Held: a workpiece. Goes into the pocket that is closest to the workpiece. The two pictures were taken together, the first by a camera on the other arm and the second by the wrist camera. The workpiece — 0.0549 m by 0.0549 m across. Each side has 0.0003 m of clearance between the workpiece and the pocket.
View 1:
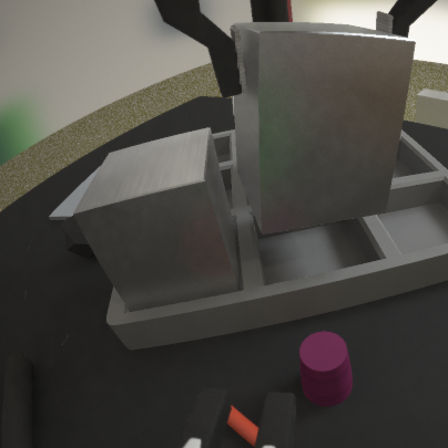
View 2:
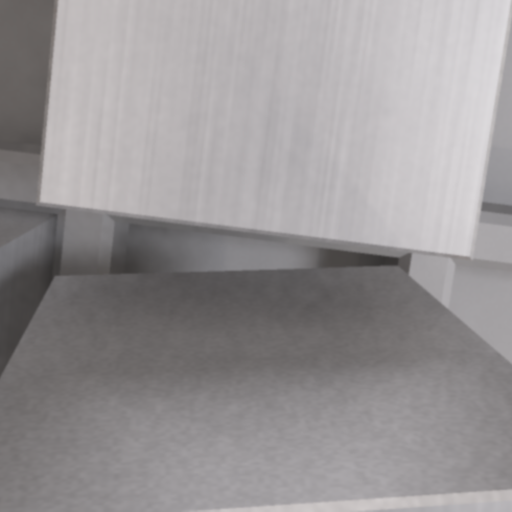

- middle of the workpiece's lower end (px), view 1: (305, 190)
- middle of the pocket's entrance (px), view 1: (310, 232)
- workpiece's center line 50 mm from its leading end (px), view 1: (311, 86)
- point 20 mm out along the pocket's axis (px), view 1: (306, 200)
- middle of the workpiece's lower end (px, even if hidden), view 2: (232, 431)
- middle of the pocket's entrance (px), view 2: (239, 379)
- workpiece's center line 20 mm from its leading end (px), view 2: (242, 490)
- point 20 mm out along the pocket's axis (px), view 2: (233, 420)
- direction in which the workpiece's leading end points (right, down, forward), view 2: [-0.13, -0.15, 0.98]
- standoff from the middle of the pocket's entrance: 0.0252 m
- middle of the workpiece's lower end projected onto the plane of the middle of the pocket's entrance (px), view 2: (239, 378)
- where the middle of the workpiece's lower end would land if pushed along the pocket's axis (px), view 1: (310, 232)
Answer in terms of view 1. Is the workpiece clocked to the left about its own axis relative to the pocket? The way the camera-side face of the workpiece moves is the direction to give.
no
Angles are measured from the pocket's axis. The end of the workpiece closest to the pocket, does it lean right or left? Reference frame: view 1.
It leans left.
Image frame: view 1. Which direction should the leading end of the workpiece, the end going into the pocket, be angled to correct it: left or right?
right
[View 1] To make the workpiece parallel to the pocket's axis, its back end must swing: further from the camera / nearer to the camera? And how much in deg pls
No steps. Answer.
nearer, 1°
